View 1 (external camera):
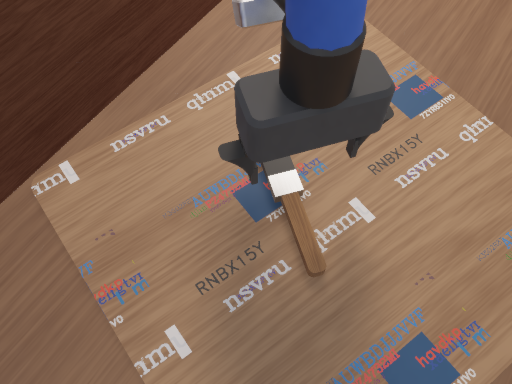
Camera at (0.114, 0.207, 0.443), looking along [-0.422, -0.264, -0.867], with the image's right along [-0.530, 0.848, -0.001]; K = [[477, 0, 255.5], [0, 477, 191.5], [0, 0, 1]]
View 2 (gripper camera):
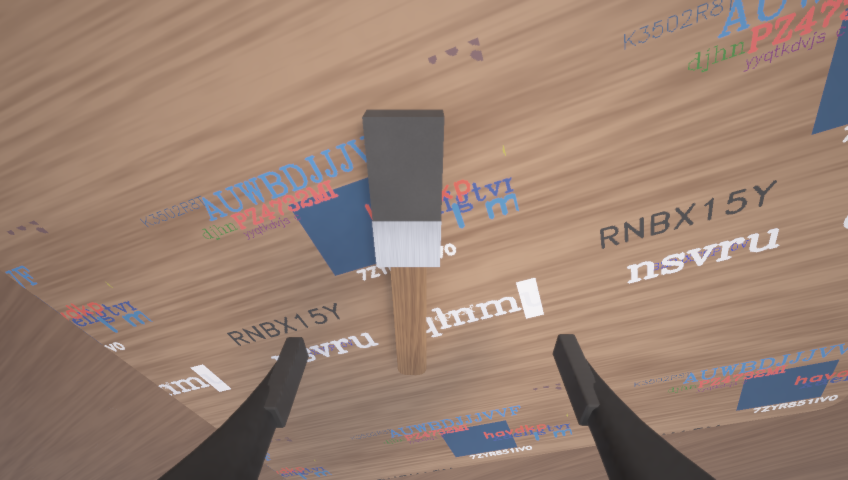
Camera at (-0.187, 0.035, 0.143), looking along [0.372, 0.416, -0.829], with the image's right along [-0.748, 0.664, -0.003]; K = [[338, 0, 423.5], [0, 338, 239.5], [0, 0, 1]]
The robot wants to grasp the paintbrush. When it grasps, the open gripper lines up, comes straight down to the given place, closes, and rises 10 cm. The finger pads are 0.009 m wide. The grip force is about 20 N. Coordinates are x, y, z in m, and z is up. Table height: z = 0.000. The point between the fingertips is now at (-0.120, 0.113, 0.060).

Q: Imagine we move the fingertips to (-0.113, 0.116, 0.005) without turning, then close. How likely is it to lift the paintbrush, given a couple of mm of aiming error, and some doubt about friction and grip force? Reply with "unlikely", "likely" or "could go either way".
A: likely
